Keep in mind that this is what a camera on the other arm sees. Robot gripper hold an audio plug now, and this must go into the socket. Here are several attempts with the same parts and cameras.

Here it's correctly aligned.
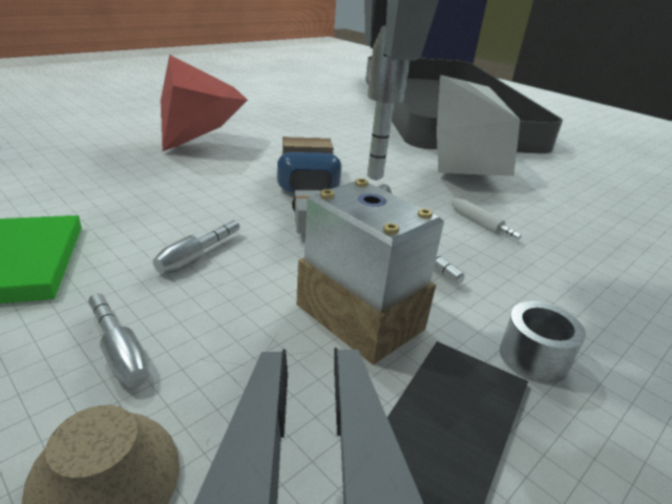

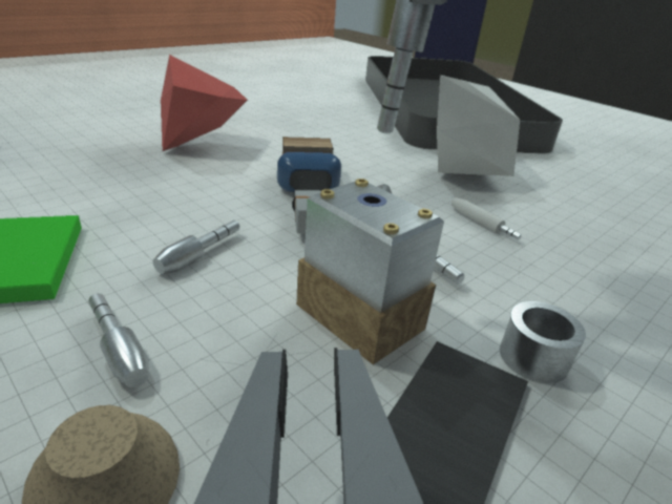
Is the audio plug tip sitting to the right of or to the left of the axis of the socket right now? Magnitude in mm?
right, 1.2 mm
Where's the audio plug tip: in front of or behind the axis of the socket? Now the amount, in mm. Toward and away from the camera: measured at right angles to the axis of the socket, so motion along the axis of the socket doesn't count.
behind, 8.2 mm
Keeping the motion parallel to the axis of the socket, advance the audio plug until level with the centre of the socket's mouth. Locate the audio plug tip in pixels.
(376, 191)

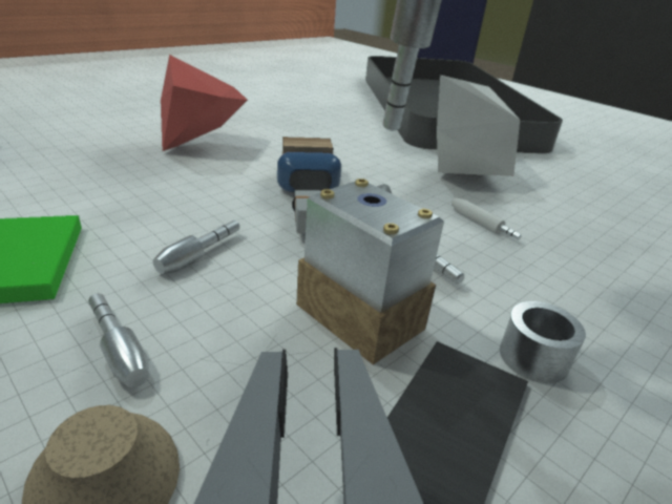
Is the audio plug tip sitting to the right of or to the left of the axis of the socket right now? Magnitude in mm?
right, 3.3 mm
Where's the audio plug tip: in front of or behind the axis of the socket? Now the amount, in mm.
in front, 1.3 mm
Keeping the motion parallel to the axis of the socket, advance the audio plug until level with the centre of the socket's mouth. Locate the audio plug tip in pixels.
(380, 202)
